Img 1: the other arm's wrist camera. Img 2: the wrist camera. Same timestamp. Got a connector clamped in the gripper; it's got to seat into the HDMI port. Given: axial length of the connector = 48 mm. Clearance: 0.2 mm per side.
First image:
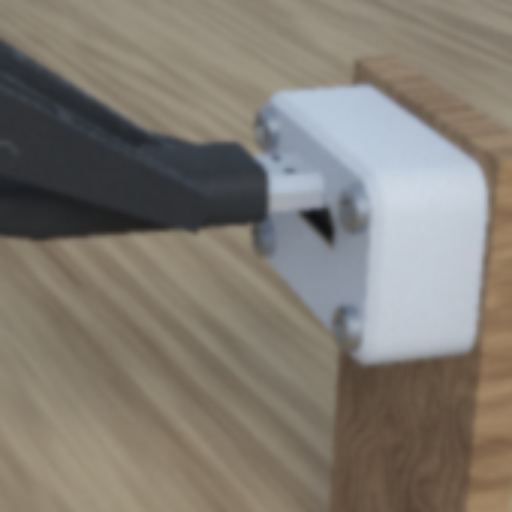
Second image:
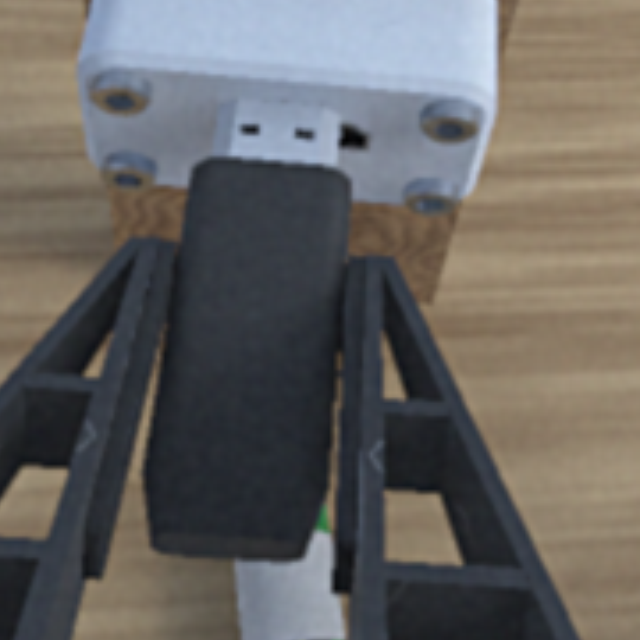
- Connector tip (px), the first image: (309, 177)
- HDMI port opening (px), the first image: (316, 213)
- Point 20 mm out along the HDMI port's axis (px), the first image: (186, 226)
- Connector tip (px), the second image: (280, 111)
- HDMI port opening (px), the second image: (305, 132)
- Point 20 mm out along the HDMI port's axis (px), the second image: (289, 290)
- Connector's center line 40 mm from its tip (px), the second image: (238, 458)
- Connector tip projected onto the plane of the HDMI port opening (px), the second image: (280, 109)
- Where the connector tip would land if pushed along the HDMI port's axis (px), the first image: (310, 177)
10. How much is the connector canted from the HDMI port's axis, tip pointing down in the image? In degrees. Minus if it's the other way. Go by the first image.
1.1
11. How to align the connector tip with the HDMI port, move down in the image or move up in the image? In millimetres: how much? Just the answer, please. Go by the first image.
Down, 5 mm
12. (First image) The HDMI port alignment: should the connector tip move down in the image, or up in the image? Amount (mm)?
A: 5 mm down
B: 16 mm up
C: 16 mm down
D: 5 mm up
A
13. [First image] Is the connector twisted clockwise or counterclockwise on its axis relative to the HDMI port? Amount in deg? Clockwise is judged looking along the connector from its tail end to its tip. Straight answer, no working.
0.0 degrees
